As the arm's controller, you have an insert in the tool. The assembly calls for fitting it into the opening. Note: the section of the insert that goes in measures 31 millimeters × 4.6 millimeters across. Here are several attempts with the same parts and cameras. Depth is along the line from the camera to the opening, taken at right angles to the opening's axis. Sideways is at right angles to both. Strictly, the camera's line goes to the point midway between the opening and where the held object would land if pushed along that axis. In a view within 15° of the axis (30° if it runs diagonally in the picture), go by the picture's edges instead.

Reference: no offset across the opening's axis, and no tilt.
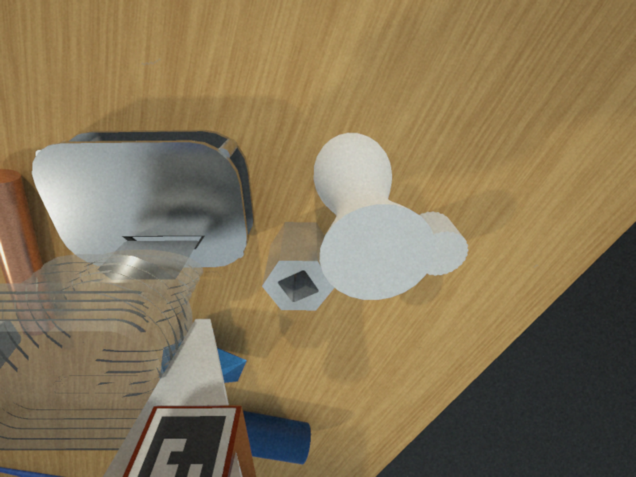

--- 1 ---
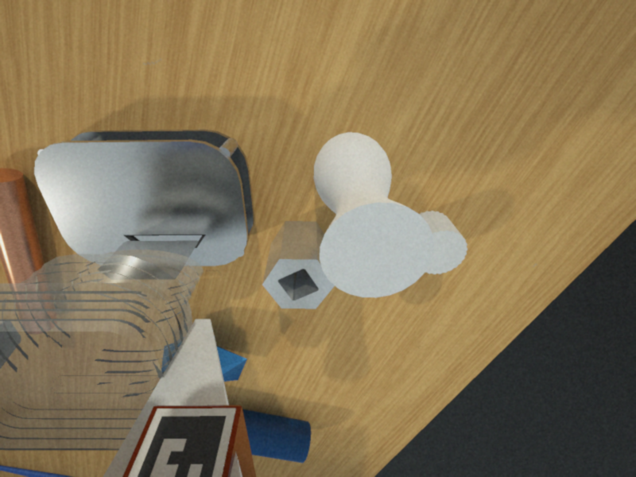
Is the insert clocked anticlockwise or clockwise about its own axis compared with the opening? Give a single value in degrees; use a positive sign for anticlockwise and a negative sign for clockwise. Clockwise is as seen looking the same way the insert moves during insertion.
0.0
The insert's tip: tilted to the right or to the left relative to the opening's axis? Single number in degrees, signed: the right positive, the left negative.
+0.1

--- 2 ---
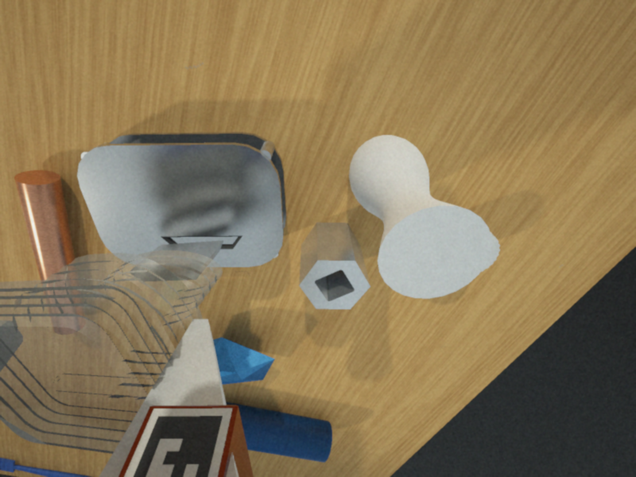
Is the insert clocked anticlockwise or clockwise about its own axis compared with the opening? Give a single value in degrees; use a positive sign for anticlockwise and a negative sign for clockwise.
+10.4
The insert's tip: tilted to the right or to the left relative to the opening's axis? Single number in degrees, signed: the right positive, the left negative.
+9.6

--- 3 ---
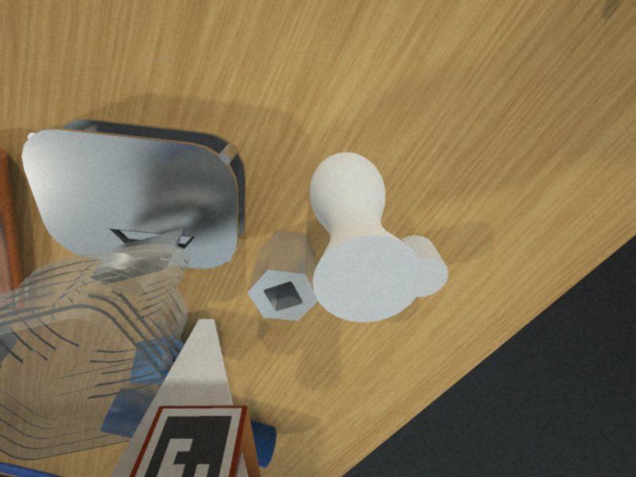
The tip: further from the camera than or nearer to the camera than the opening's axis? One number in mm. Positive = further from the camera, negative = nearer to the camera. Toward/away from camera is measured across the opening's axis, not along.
+0.1
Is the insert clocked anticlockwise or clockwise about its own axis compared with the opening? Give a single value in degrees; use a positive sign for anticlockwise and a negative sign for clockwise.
+21.1
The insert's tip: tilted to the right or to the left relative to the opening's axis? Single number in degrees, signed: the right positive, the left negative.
-4.2

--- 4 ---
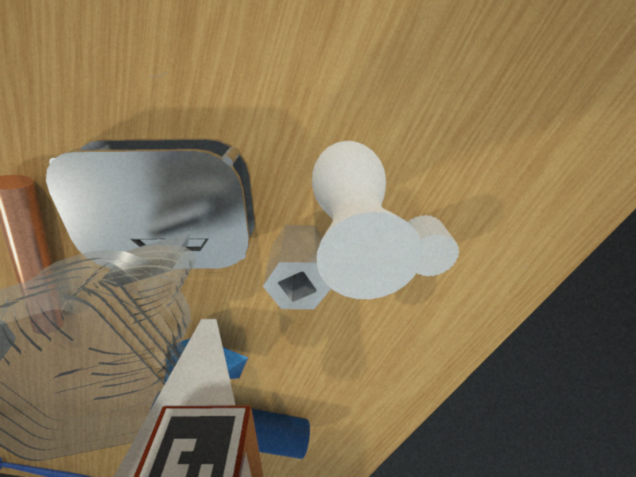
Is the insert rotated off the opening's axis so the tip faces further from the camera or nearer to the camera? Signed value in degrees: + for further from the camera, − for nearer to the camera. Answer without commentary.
0.0
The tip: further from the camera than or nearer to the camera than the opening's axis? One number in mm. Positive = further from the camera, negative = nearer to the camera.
-3.6
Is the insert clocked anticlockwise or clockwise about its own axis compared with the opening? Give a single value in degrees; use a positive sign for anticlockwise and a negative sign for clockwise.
+18.3
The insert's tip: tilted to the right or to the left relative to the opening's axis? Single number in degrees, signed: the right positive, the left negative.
0.0

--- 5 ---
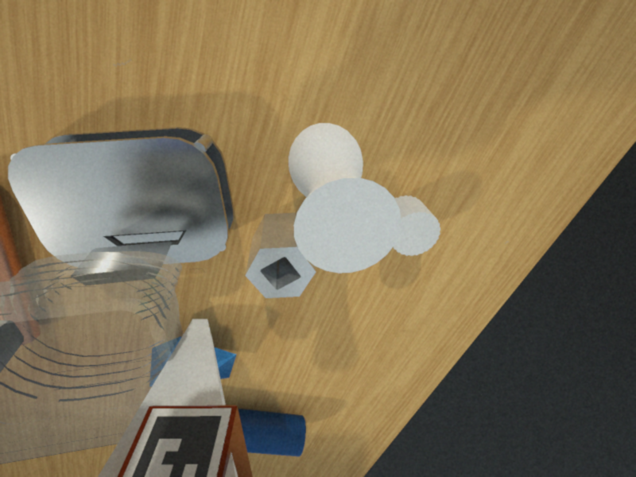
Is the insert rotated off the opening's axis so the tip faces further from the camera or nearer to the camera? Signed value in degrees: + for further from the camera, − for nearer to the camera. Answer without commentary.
+5.3
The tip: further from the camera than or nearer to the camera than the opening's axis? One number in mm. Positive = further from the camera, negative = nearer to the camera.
+3.6
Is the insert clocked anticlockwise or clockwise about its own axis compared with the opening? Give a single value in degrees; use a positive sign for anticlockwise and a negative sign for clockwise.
-2.4
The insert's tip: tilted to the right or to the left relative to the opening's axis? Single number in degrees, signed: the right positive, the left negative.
-3.8

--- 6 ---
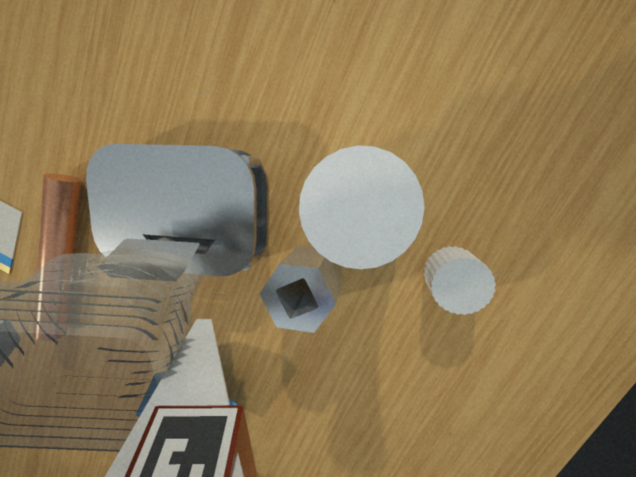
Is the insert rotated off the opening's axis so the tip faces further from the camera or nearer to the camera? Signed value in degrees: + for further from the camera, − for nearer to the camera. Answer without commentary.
+2.7
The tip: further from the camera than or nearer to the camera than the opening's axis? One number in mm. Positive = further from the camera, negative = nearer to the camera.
+1.8
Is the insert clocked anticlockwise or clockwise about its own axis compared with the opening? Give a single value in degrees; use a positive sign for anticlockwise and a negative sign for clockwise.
-4.0
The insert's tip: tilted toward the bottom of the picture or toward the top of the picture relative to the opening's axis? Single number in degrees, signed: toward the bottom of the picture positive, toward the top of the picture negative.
-21.5

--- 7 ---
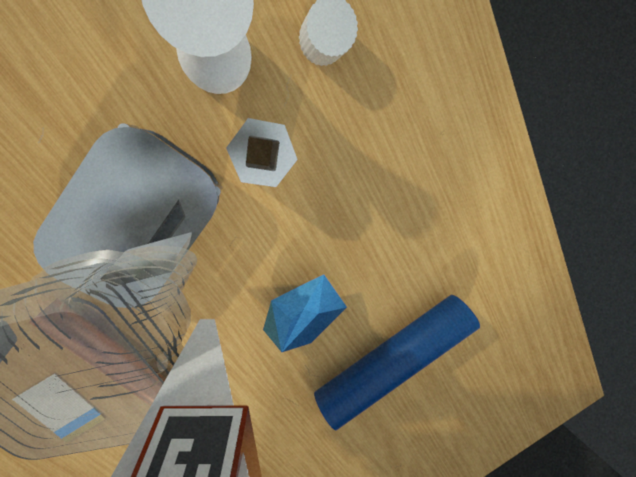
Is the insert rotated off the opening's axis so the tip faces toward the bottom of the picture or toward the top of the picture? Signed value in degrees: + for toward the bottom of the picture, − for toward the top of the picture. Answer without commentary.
-14.3
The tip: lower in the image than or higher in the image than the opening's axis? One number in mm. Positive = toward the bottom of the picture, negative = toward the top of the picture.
+0.8
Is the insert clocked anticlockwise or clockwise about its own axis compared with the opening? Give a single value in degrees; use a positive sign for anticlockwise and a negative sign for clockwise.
-33.9
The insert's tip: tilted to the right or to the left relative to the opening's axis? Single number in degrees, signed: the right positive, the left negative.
+11.7
